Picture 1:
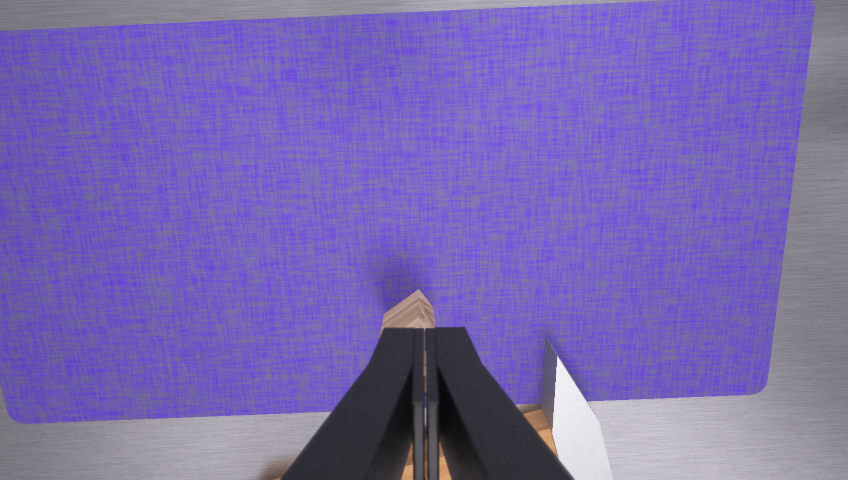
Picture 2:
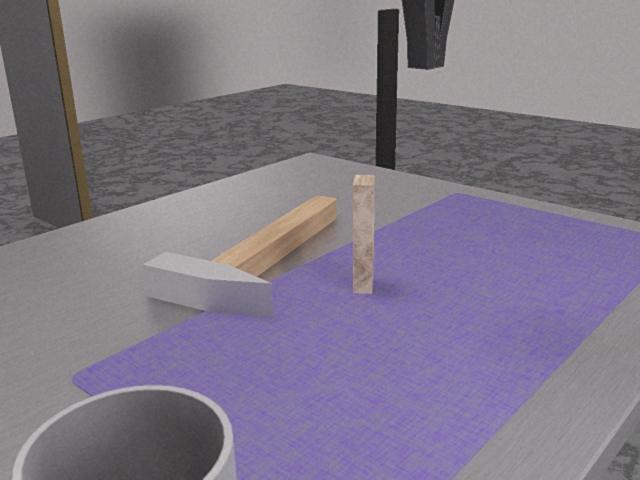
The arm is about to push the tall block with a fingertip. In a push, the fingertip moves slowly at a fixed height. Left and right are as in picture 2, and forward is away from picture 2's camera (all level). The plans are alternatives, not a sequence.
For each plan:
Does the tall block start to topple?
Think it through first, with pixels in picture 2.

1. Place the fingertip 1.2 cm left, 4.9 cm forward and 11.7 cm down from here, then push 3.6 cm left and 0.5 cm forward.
Center of mass: [363, 234]
Path: [397, 199] to [355, 198]
The push is 8.5 cm up, and the edge of the base is 0.8 cm past the center of mass.
Tipping takes table friction over about 0.1, and most tables have more.
Answer: Yes

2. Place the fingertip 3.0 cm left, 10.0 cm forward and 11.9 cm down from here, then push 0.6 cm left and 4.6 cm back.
Center of mass: [363, 234]
Path: [372, 184] to [369, 200]
The push is 8.3 cm up, and the edge of the base is 1.5 cm past the center of mass.
Tipping takes table friction over about 0.2, and most tables have more.
Answer: Yes
